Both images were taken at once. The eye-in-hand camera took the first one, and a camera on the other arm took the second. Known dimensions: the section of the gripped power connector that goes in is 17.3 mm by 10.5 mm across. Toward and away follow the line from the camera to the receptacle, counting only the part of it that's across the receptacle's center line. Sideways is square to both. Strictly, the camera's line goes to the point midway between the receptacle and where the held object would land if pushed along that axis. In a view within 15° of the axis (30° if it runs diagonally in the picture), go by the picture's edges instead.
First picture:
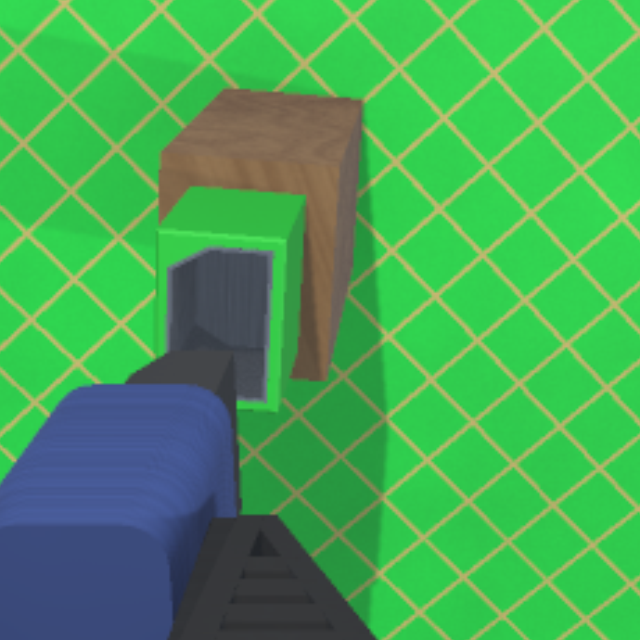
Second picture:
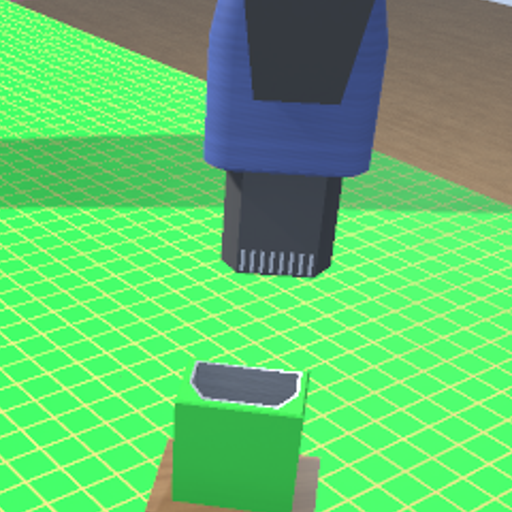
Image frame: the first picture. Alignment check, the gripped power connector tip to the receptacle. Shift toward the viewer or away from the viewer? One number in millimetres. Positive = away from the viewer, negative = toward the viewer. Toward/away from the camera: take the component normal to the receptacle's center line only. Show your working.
The first picture: tip at (186, 430), receptacle at (218, 324)
The second picture: tip at (275, 261), receptacle at (244, 384)
Let g be the gap along the axis, d the offset away from the first picture's camera, and s the offset to the right in the first picture
s ≈ 1.8 mm
In the first picture it looks 11.0 mm out along the axis: 0.37 g + 0.93 d - 0.02 s = 11.0
In the second picture it looks 19.7 mm out along the axis: 0.85 g - 0.24 d + 0.48 s = 19.7
Solving: g = 22.9 mm, d = 2.7 mm
Final answer: -2.7

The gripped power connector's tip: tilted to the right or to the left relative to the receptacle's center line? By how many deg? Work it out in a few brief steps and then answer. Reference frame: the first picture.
Tip at (186, 430)
30 mm back along its center line: (114, 585)
If it were straight, that would be at (114, 585)
The difference has a component of 0.0 px to the left
At about 12.76 px/mm, that's 0.0 / 12.76 = 0.0 mm
Its back end leans asin(0.0 / 30) = 0° that way
Final answer: 0°

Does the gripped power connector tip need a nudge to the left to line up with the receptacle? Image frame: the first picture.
Yes

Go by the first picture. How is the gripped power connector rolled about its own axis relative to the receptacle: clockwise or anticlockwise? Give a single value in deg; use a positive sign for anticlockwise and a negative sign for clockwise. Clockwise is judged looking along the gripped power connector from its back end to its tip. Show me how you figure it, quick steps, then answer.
Across its tip, its midline runs from (134, 430) to (238, 430)
Matched to the receptacle, that would run from (134, 426) to (238, 434)
So it's rolled about 5° anticlockwise
Final answer: 5
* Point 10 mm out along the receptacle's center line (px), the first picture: (203, 354)
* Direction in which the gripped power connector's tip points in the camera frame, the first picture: [0.00, -0.30, 0.95]
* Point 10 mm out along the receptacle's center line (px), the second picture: (248, 334)
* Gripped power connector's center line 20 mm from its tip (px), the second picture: (288, 134)
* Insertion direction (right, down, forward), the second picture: [-0.02, 0.79, 0.62]
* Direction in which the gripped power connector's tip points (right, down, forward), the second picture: [-0.02, 0.79, 0.62]
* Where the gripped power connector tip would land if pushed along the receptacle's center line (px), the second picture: (263, 385)
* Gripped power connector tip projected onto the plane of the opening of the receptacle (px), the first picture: (223, 350)

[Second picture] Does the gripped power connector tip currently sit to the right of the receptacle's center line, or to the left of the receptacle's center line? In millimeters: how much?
Right, 3.3 mm

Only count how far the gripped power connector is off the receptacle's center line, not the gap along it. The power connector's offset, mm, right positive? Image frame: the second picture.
3.3 mm

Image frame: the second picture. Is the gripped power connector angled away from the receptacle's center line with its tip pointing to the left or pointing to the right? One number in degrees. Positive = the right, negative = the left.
0
